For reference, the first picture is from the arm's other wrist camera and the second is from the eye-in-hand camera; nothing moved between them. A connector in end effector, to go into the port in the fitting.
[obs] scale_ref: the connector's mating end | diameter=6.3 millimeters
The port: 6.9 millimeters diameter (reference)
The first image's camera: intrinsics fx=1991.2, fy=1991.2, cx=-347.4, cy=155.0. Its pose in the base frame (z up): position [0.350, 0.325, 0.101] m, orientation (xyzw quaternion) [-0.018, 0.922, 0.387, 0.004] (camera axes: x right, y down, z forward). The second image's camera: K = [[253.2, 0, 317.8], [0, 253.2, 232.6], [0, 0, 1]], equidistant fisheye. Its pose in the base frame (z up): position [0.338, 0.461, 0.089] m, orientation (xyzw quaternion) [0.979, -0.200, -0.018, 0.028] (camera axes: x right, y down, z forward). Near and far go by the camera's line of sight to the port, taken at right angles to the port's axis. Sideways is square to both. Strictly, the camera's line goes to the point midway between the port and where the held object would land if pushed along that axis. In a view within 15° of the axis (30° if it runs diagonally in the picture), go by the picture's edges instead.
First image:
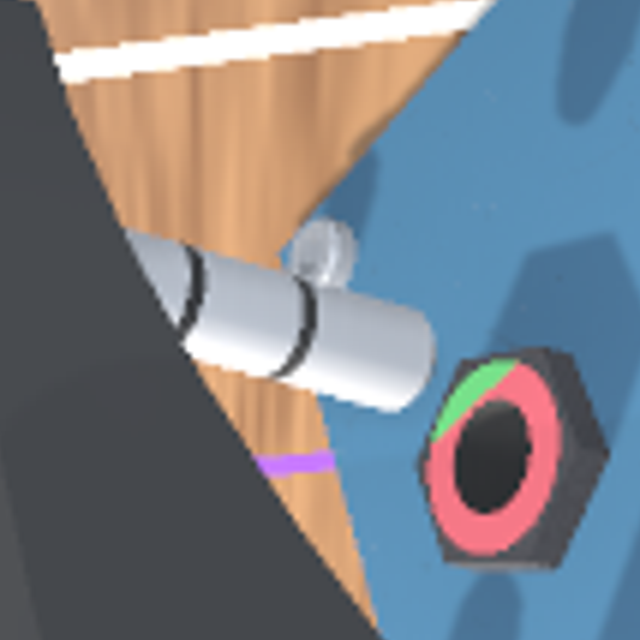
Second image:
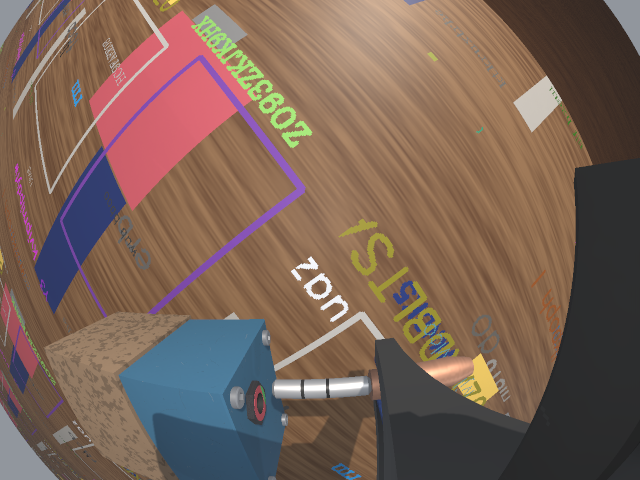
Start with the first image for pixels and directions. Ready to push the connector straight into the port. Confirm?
No. Shift the connector 4.2 mm down in the image and 5.1 mm toward the camera. Then slide it straight in.
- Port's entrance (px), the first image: (491, 456)
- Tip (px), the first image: (411, 362)
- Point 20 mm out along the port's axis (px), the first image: (187, 382)
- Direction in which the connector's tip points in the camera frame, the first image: [0.93, 0.26, 0.25]
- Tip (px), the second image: (273, 388)
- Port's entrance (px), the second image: (260, 403)
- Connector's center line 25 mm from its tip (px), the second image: (354, 386)
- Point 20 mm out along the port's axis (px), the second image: (328, 401)
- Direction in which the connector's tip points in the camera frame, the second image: [-1.00, 0.07, 0.04]
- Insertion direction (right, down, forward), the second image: [-0.99, 0.10, 0.03]
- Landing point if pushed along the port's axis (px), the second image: (264, 388)
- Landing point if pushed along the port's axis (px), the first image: (454, 373)

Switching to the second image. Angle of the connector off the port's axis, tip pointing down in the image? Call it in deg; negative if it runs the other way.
-2

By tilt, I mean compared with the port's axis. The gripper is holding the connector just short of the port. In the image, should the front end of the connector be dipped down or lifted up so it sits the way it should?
down
